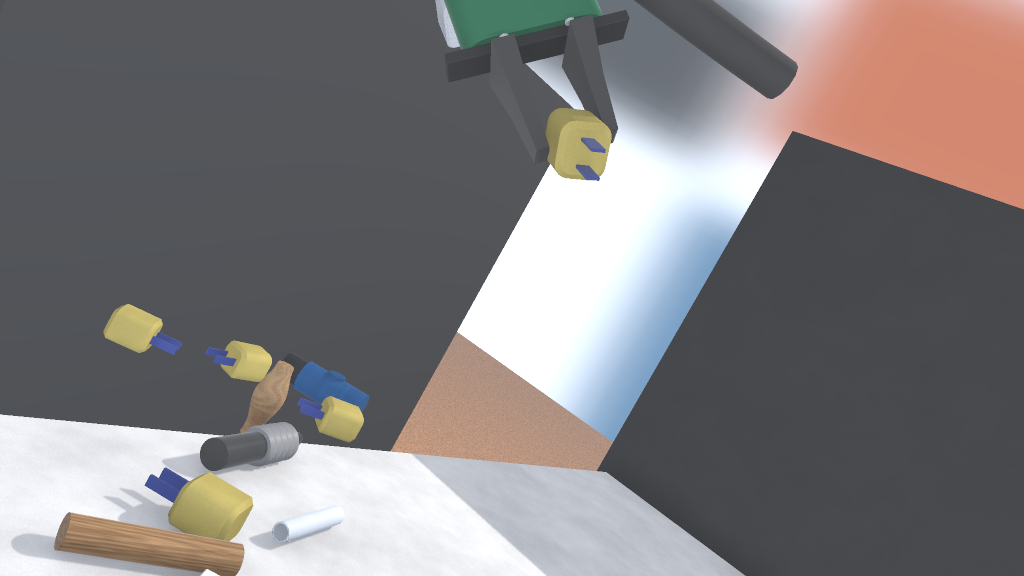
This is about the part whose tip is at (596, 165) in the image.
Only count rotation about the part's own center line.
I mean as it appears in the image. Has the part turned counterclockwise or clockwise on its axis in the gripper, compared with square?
Clockwise
